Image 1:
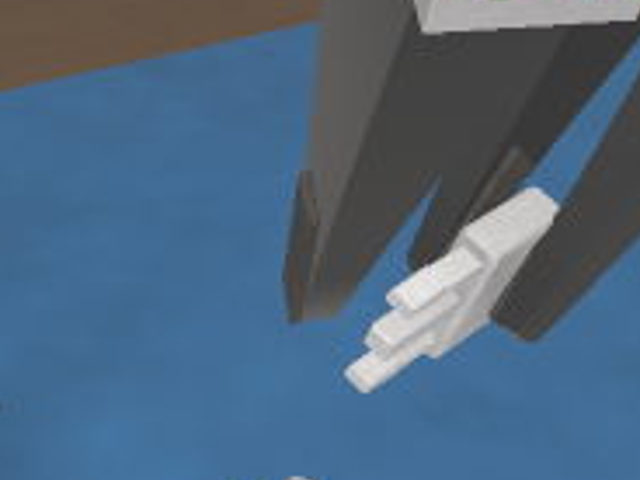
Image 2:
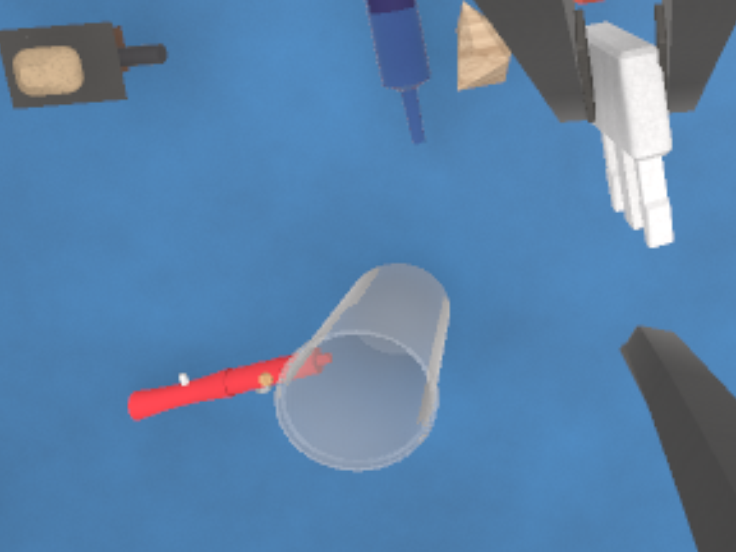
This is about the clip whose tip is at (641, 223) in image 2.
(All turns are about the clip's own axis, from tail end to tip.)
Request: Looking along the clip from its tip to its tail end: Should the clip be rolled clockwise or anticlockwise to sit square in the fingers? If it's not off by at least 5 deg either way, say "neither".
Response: anticlockwise
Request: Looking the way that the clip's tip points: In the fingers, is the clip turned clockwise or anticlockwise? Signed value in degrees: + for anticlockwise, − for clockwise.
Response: 18
